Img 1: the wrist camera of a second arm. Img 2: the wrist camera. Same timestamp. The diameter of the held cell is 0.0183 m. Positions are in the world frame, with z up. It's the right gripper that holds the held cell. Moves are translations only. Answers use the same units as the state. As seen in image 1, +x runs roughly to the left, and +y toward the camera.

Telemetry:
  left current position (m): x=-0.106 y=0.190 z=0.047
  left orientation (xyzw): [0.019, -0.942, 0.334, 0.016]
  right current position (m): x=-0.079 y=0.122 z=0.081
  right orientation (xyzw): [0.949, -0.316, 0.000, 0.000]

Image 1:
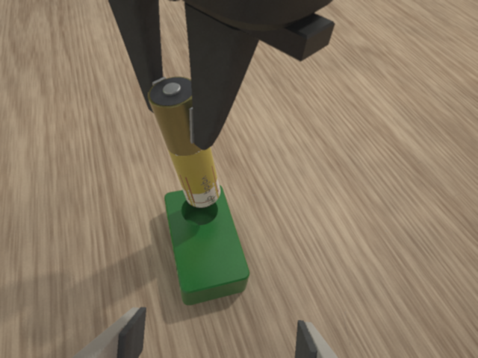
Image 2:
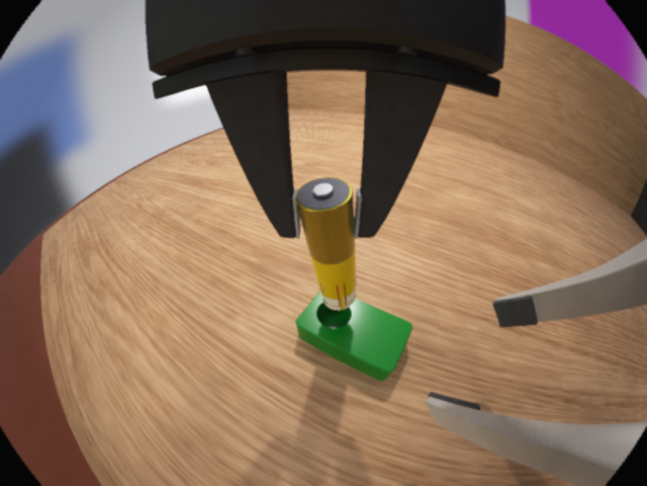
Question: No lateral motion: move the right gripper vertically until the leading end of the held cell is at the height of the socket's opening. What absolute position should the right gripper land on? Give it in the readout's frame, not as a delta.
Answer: x=-0.079 y=0.122 z=0.064
